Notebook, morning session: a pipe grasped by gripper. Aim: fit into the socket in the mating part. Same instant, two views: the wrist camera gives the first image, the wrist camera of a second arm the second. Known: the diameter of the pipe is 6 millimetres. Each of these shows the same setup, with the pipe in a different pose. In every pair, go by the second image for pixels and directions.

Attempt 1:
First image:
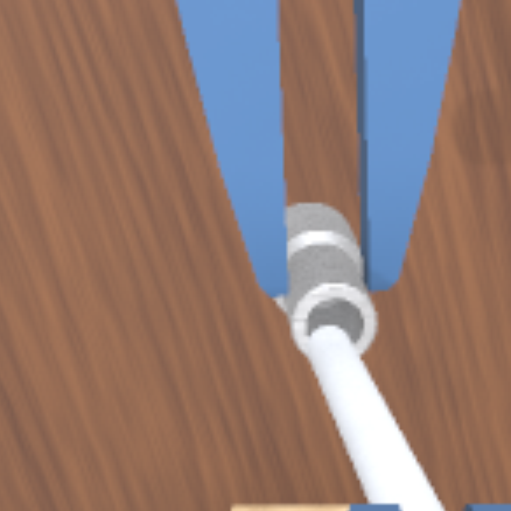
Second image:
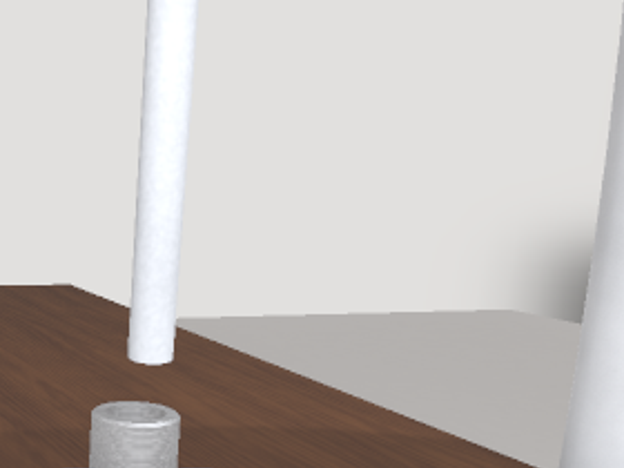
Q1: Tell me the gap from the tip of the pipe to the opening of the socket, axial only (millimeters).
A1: 7.5 mm

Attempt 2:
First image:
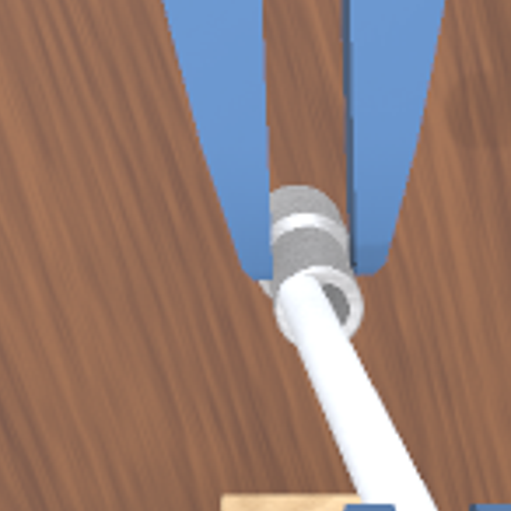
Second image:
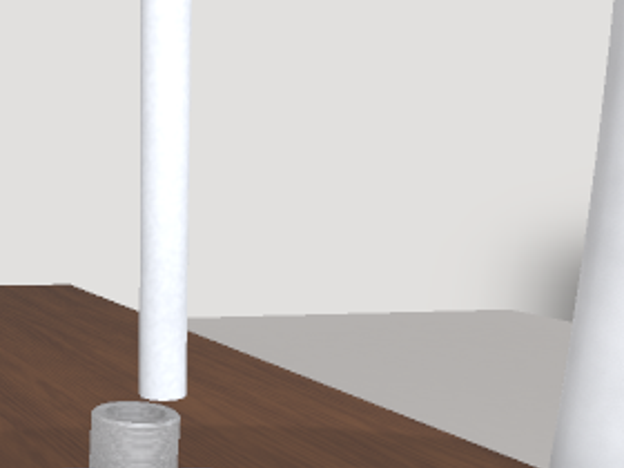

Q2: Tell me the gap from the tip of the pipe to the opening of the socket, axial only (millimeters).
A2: 3.3 mm

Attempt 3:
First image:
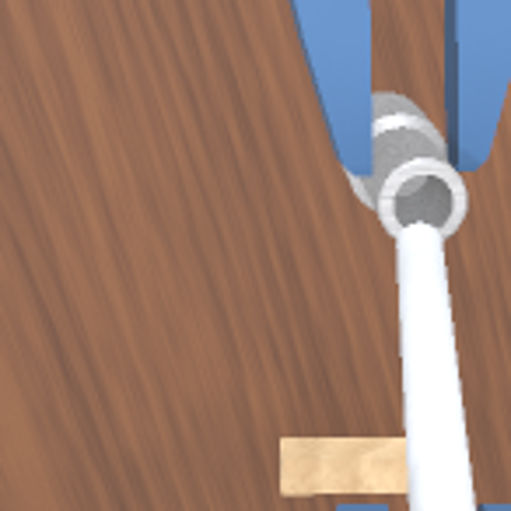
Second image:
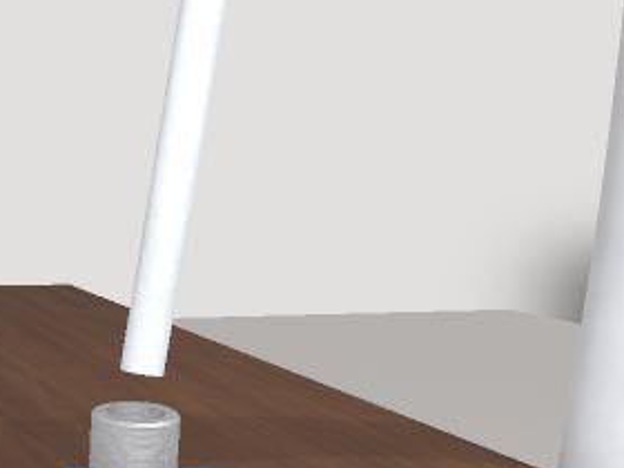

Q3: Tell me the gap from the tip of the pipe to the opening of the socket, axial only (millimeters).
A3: 4.6 mm

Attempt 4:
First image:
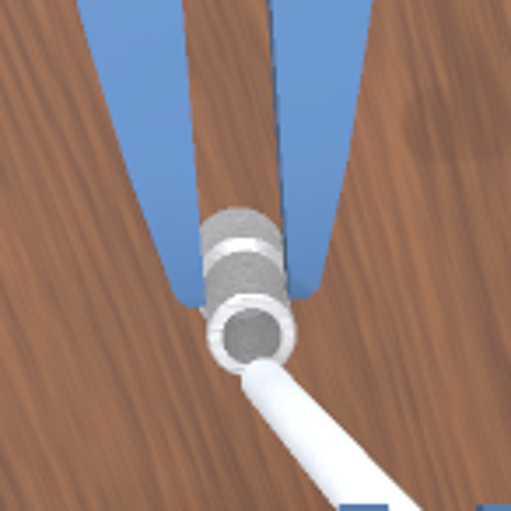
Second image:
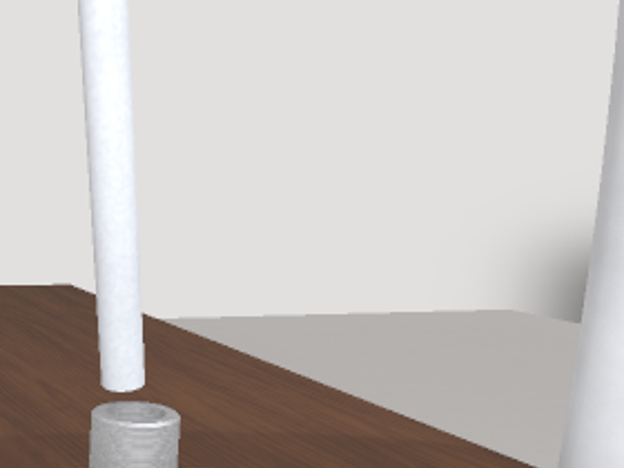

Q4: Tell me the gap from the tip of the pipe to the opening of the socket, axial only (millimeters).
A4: 2.7 mm
